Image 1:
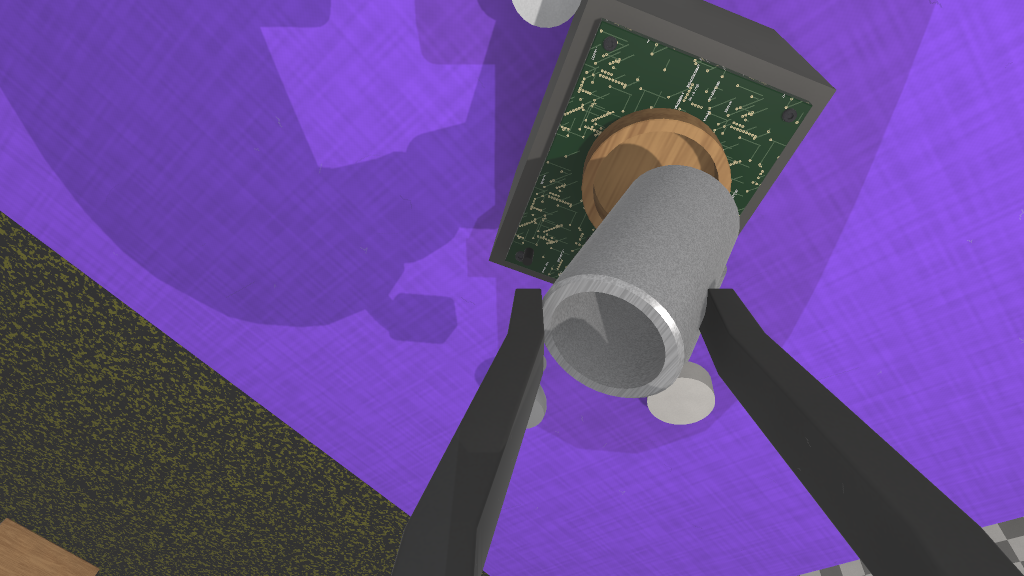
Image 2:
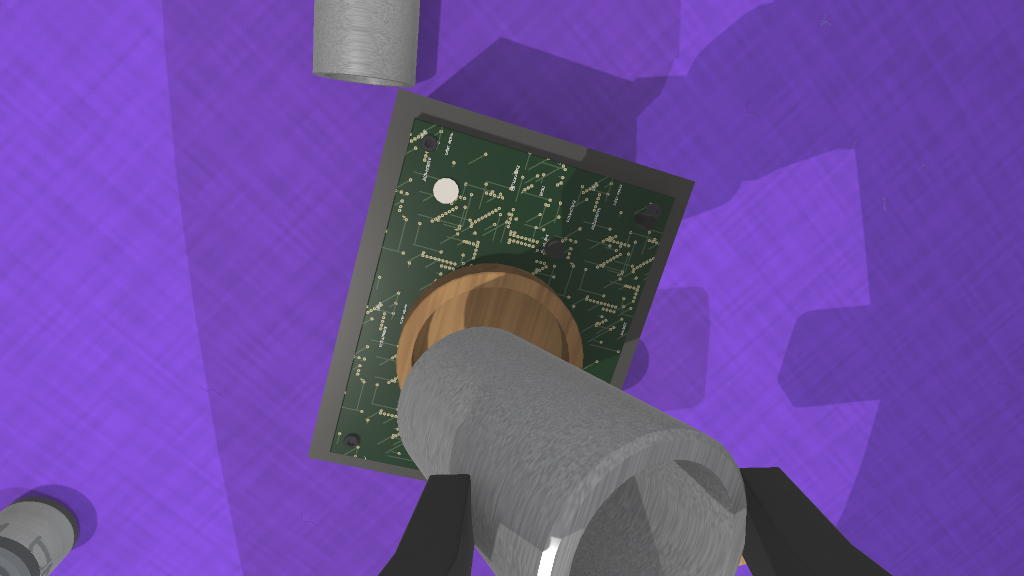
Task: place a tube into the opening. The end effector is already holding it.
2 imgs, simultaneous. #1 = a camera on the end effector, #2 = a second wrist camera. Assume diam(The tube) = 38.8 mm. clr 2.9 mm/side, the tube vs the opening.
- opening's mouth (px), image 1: (654, 190)
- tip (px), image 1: (677, 220)
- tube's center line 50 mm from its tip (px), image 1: (627, 305)
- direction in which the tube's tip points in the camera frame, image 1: [0.47, -0.54, 0.70]
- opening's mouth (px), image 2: (491, 363)
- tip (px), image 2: (475, 404)
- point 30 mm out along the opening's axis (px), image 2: (501, 410)
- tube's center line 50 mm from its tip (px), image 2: (591, 504)
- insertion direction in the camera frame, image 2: [-0.11, -0.24, 0.96]
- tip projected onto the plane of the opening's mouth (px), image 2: (470, 368)
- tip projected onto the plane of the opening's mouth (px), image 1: (671, 189)

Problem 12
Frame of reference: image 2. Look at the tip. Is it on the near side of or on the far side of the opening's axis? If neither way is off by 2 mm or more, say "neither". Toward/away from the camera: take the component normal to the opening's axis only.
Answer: neither

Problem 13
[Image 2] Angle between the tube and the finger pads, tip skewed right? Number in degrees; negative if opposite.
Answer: -28

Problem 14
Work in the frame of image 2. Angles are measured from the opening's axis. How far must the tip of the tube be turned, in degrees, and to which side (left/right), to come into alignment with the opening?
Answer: 21 degrees, right

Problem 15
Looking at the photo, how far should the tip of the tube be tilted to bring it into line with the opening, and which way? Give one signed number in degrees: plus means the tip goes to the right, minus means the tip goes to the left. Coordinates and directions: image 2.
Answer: 21°

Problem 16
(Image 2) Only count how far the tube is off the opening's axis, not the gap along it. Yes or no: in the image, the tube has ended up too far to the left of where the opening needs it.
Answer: Yes

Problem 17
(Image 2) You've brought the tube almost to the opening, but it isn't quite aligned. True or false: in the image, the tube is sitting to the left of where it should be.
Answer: True
